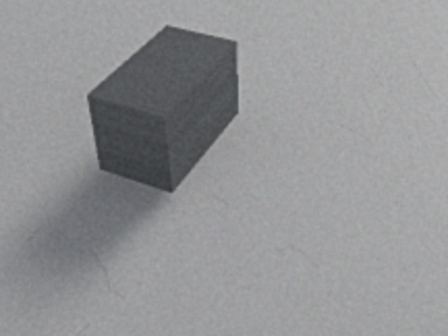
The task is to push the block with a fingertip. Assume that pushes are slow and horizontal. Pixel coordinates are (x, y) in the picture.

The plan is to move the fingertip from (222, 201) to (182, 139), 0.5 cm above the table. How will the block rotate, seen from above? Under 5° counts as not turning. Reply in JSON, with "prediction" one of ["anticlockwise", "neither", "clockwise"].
{"prediction": "clockwise"}
